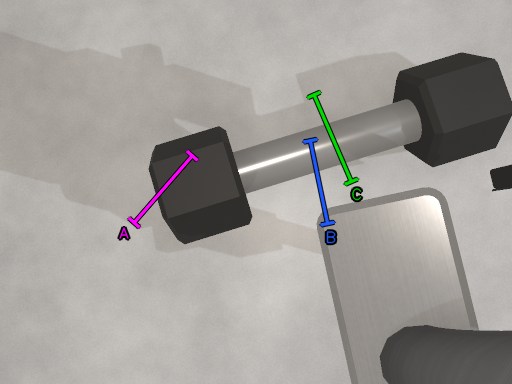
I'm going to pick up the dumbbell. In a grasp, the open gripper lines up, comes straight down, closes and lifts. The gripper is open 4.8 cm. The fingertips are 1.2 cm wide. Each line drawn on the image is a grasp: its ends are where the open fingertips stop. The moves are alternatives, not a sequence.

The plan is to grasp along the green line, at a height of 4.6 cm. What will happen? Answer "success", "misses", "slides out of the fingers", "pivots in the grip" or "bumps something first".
misses

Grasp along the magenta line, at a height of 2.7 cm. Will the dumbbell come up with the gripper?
No
